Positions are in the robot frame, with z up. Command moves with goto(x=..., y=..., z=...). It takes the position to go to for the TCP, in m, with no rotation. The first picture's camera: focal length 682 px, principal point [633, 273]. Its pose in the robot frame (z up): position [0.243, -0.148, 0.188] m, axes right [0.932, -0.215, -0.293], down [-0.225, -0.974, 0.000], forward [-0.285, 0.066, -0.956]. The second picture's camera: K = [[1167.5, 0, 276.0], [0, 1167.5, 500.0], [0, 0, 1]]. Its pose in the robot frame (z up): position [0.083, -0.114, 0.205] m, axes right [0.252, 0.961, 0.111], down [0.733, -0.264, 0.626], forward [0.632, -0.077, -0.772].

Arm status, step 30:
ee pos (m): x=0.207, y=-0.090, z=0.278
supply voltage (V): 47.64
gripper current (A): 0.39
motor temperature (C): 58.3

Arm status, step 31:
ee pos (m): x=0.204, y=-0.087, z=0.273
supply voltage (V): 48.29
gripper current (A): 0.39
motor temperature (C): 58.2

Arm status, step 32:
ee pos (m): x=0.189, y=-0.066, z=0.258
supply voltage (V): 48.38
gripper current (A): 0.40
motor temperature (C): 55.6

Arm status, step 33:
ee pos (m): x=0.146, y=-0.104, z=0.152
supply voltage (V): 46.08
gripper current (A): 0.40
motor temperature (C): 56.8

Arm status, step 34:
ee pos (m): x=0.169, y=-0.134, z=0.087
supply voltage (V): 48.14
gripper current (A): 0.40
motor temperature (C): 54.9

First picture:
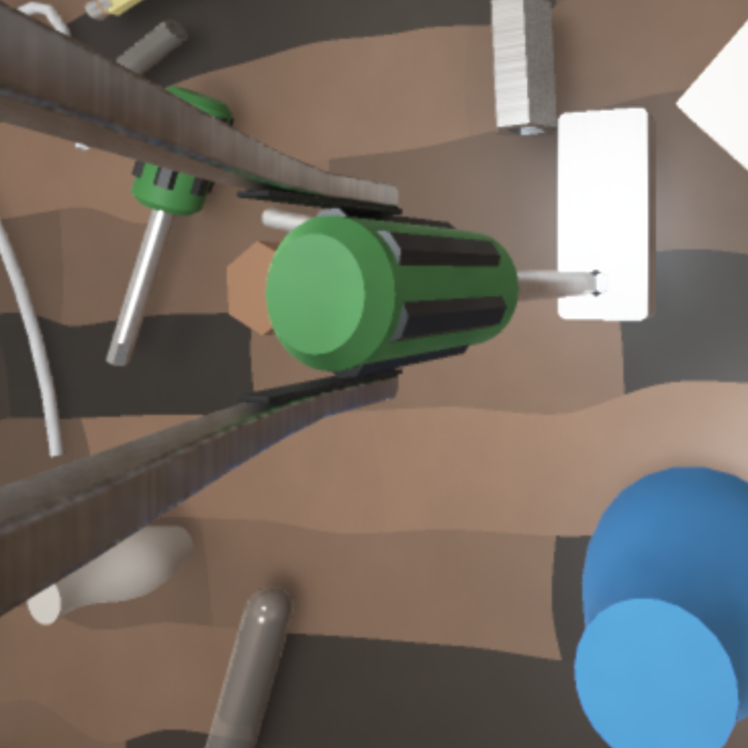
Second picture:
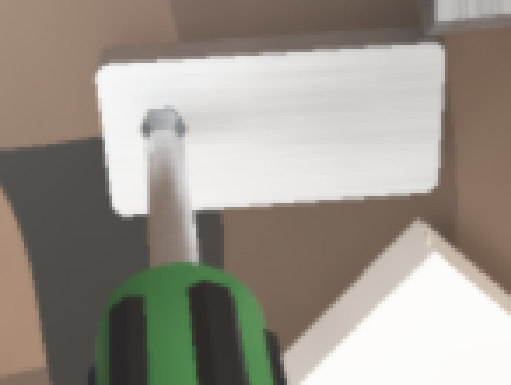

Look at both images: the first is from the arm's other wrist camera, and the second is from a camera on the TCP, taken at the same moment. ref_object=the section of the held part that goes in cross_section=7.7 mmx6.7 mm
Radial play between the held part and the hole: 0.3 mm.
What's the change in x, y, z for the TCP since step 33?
x=0.023, y=-0.030, z=-0.065

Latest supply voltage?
48.14 V

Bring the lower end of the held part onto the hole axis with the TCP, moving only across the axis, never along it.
goto(x=0.169, y=-0.134, z=0.087)

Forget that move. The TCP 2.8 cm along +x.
goto(x=0.197, y=-0.134, z=0.087)
